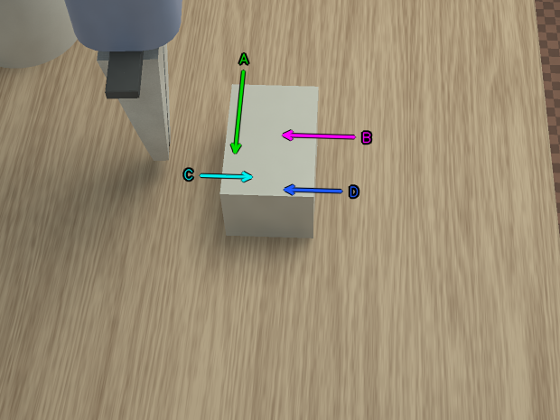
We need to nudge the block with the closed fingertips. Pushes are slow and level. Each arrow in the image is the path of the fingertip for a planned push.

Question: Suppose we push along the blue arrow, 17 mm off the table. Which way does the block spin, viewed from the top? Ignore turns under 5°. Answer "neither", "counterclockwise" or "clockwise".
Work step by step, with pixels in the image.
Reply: The push goes from (340, 191) to (285, 189).
In the image, it goes mostly left.
The center of mass is at (272, 160). Projected to the push's height, it's at (272, 166).
The push's line passes below the center of mass.
Pushing left, below the center of mass, turns it clockwise.
Answer: clockwise
